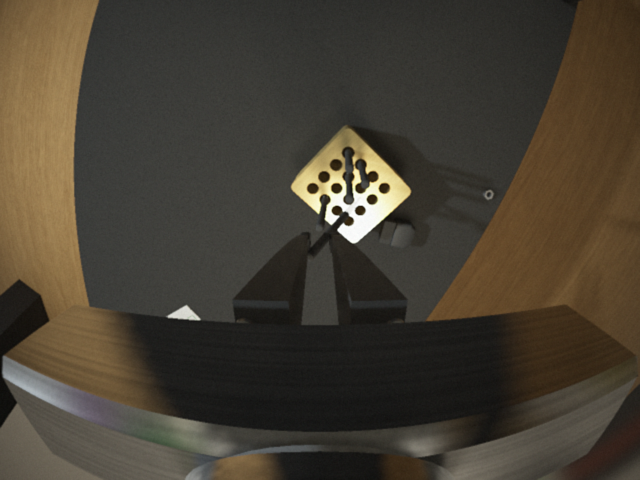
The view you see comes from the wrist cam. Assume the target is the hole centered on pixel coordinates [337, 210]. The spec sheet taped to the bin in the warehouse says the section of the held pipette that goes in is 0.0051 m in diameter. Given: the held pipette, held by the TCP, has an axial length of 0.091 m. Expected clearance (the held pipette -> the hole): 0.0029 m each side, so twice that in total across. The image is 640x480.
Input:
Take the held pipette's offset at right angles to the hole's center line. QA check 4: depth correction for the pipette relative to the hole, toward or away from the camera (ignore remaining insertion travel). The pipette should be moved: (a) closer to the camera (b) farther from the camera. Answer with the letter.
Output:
b

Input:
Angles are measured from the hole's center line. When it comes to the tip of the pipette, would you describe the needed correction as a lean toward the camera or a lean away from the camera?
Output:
Away

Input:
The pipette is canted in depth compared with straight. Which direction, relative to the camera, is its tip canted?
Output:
Toward the camera

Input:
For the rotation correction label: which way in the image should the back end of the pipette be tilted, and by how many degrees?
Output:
Right, 22.4°

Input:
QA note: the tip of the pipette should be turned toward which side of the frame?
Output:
Left

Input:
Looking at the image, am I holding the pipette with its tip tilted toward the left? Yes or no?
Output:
No

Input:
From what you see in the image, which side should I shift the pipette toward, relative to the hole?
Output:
The left
